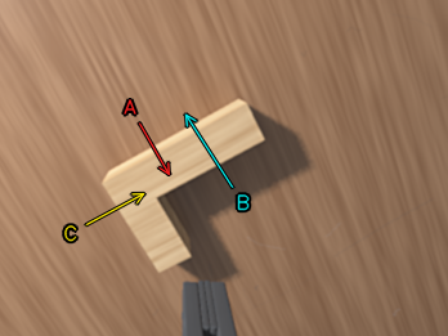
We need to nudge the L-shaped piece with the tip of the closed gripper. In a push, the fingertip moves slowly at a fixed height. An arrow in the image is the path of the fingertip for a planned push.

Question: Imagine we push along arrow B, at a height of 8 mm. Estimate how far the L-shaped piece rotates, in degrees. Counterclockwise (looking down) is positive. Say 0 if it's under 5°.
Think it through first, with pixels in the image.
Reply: The push goes from [232, 187] to [185, 114].
In the image, it goes mostly up.
The center of mass is at [173, 180].
The push's line passes right of the center of mass.
Pushing up, right of the center of mass, turns it counterclockwise.
Answer: 38
